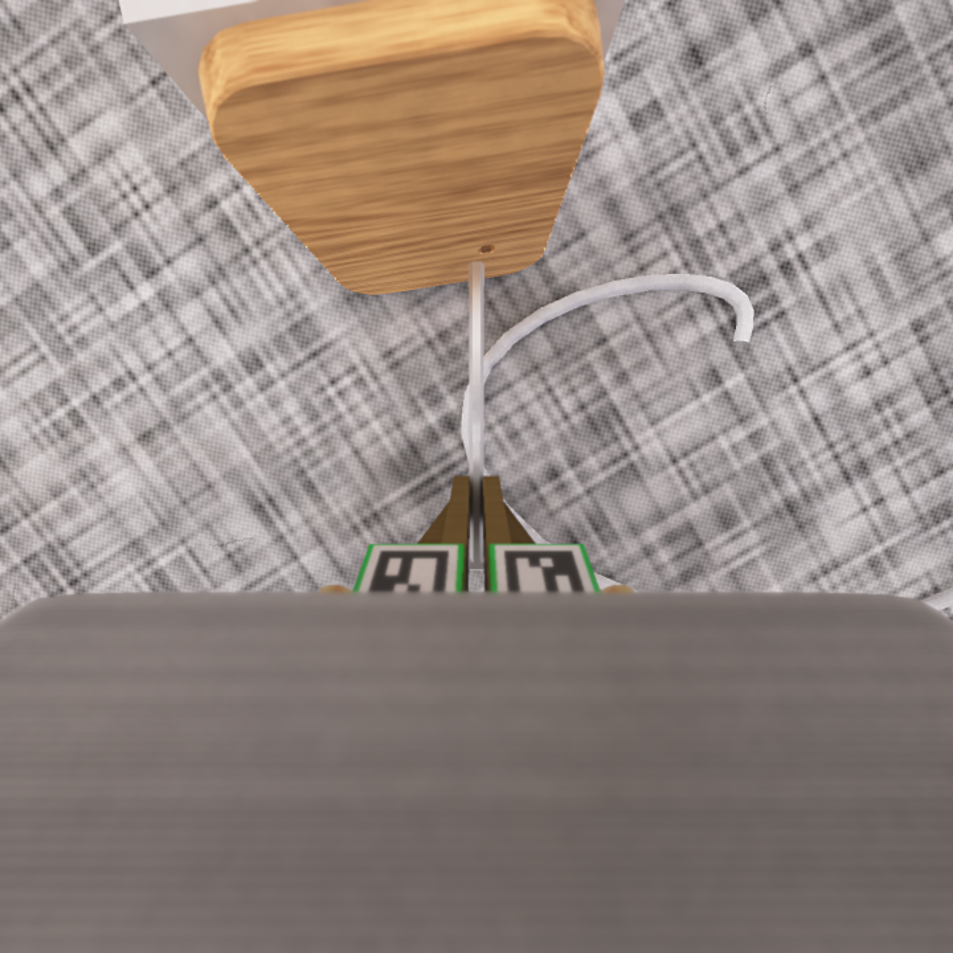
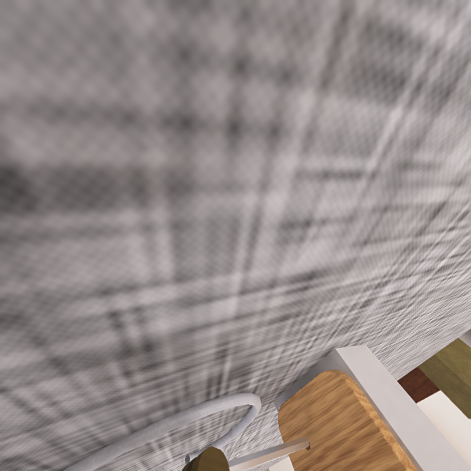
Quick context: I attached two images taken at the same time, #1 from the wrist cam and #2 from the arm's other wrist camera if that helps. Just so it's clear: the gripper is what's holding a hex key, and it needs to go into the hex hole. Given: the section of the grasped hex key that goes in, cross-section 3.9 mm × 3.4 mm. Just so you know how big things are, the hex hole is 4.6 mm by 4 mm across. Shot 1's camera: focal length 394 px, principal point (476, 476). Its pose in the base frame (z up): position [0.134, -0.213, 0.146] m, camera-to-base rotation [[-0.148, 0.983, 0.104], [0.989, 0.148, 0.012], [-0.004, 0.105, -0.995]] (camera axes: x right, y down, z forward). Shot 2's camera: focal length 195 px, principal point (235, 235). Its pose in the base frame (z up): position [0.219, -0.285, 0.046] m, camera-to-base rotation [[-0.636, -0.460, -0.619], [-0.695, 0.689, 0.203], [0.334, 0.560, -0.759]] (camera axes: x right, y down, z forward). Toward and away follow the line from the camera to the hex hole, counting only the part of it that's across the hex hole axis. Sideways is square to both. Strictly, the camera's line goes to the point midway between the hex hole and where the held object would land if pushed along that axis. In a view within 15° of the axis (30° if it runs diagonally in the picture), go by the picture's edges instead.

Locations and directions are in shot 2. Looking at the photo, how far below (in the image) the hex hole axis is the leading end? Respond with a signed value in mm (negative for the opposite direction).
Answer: -0.6
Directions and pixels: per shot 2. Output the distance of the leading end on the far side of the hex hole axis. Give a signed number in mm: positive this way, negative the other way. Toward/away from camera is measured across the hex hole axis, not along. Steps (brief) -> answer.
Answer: Shot 2: leading end at (306, 441), hex hole at (306, 444)
Shot 1: leading end at (476, 262), hex hole at (487, 249)
Let g be the gap along the axis, d the offset away from shot 2's camera, and s the offset downward in shot 2
s ≈ -0.6 mm
In shot 2 it looks -0.4 mm out along the axis: 0.7 g + 0.72 d = -0.4
In shot 1 it looks -3.1 mm across the axis (right is positive): 0.99 d + 0.12 s = -3.1
Solving: g = 2.6 mm, d = -3.1 mm
Final answer: -3.1
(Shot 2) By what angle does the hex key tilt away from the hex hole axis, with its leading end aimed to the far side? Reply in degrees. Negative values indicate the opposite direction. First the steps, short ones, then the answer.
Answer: If it were straight, the hex key would be seen about 44° from end-on
It's seen about 36° from end-on
Its tail end leans 44 - 36 = 8° to the near side, so its leading end points to the far side
Final answer: 8
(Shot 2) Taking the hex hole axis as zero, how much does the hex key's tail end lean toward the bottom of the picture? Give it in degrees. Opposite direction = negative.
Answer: -3
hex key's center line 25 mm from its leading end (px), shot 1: (476, 365)
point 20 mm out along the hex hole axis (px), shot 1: (498, 331)
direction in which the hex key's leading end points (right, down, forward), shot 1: [0.00, -0.99, -0.16]
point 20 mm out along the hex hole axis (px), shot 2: (278, 458)
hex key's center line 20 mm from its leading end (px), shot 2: (281, 450)
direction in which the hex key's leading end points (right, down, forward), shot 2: [0.75, 0.38, 0.54]
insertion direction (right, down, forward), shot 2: [0.81, 0.24, 0.53]
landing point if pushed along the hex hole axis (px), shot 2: (309, 440)
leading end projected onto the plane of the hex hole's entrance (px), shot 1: (475, 252)
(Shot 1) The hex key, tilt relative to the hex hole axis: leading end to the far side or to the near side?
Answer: near side
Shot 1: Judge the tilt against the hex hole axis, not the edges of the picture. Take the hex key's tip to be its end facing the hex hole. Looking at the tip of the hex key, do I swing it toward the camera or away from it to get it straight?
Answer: Away
